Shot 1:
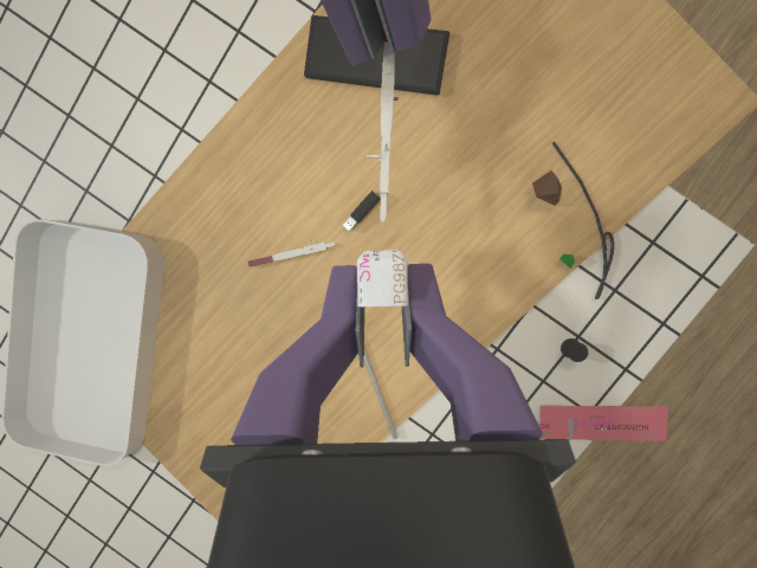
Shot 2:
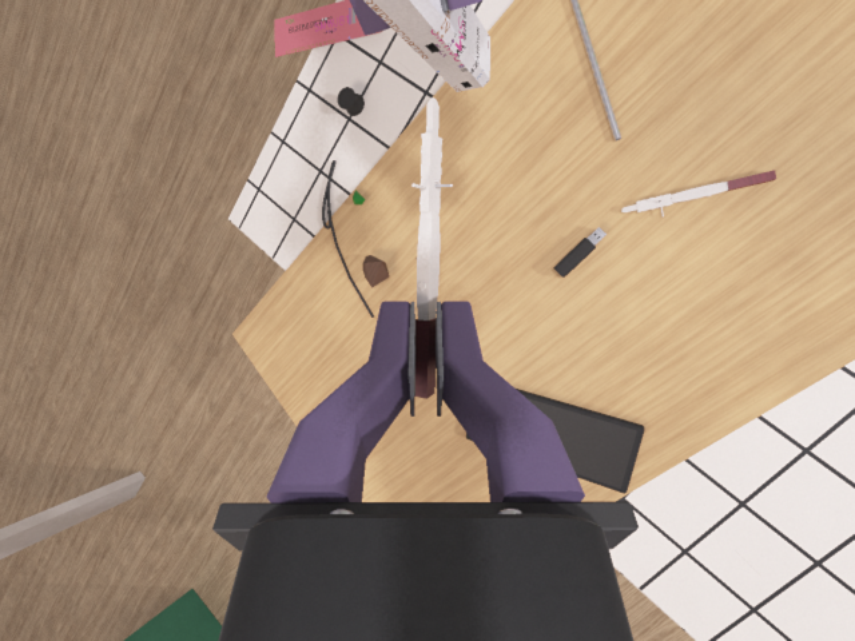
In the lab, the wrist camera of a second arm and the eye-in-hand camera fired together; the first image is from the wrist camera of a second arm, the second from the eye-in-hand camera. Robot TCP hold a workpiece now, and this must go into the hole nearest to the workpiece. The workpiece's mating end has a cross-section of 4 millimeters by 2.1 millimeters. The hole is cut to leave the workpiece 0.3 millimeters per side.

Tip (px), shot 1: [382, 222]
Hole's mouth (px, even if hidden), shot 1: [380, 255]
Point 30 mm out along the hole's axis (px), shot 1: [378, 175]
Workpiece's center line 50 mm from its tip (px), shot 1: [387, 92]
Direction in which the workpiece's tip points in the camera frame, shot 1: [-0.04, 1.00, 0.00]
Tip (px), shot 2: [433, 98]
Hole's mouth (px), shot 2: [432, 48]
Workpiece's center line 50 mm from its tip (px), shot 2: [428, 265]
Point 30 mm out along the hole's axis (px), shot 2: [433, 156]
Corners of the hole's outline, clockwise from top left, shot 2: [425, 45], [433, 43], [440, 50], [432, 52]
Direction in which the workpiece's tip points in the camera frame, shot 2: [0.03, -0.98, -0.20]
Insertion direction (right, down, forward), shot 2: [-0.01, -0.99, -0.14]
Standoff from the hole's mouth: 0.0128 m
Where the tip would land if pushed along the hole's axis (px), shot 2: [433, 53]
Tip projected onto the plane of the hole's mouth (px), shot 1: [383, 255]

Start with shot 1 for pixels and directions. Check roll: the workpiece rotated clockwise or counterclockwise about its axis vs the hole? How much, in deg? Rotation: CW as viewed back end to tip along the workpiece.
Hard to tell from this view: somewhere between 25 degrees clockwise and 11 degrees counterclockwise. I'd look again from closer, or from another side.

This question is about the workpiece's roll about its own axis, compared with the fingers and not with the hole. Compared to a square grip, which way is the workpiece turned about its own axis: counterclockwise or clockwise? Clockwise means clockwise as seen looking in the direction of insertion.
Counterclockwise

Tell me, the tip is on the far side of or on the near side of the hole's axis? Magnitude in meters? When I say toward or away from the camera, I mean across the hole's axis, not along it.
Far side, 0.0026 m

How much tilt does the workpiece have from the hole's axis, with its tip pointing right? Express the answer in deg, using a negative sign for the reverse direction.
-3

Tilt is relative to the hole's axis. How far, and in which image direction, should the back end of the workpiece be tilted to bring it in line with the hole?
3° to the left

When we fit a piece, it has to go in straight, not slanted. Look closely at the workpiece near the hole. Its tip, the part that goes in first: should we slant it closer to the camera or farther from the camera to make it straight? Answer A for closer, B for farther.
B

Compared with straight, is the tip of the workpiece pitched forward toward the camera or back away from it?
The tip is pitched forward toward the camera.

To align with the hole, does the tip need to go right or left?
Left

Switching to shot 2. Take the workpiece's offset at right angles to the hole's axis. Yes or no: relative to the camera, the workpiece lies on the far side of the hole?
Yes

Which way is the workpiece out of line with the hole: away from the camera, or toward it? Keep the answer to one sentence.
It is out of line away from the camera.

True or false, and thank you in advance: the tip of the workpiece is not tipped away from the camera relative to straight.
True

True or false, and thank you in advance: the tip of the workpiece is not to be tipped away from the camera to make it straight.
False
